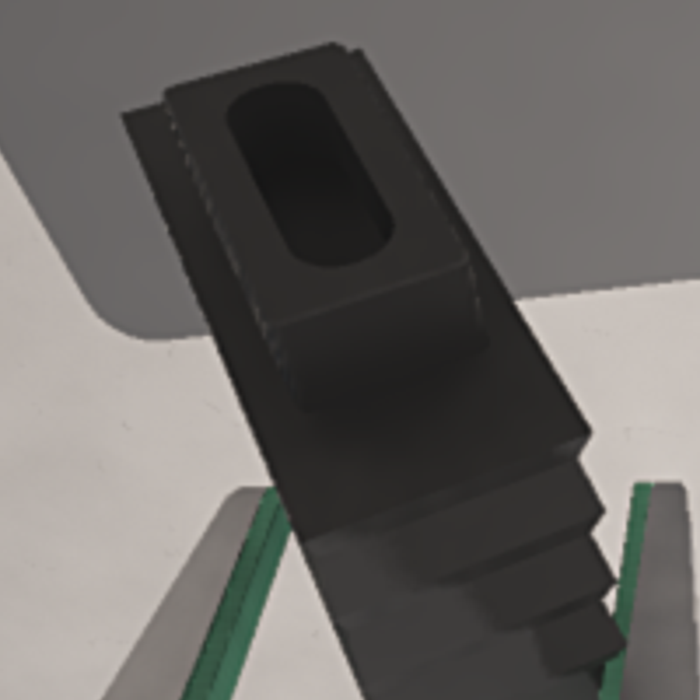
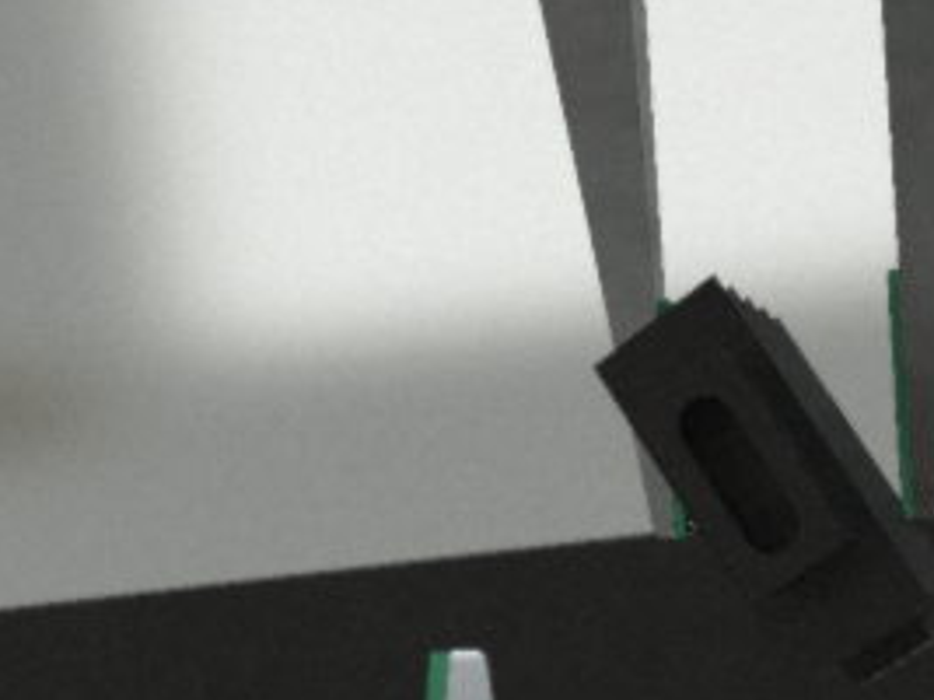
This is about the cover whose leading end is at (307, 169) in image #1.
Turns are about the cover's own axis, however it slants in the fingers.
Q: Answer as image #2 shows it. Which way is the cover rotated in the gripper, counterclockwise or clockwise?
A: counterclockwise
